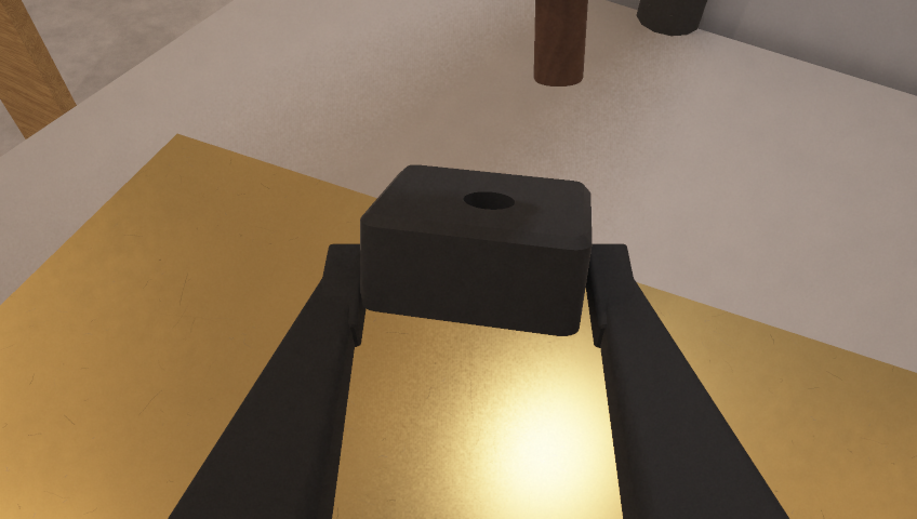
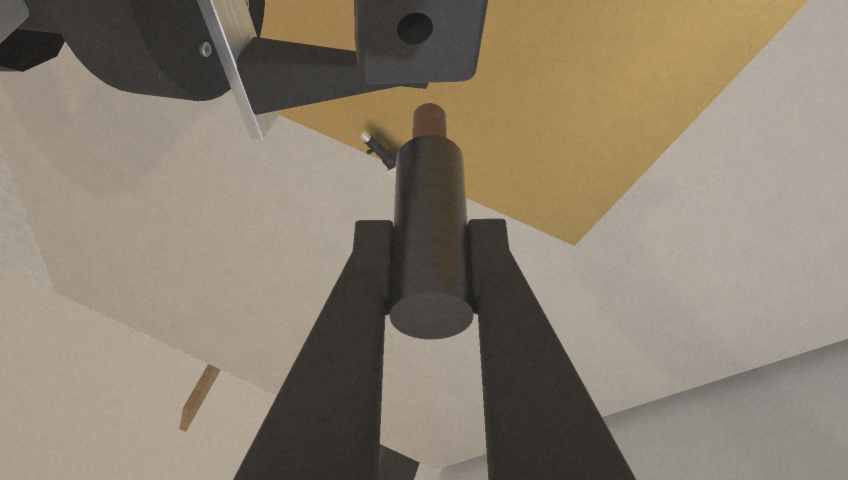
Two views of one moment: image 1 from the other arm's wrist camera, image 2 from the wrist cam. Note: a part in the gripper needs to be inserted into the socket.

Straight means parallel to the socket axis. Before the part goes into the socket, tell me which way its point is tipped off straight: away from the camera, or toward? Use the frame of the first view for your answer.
Away
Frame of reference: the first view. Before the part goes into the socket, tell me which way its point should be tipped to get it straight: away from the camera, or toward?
Toward
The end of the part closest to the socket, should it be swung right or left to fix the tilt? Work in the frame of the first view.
It should be swung left.
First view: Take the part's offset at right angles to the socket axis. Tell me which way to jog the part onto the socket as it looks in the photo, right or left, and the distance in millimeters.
Left, 11.5 millimeters
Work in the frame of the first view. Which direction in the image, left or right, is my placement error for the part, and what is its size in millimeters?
Right, 11.5 mm
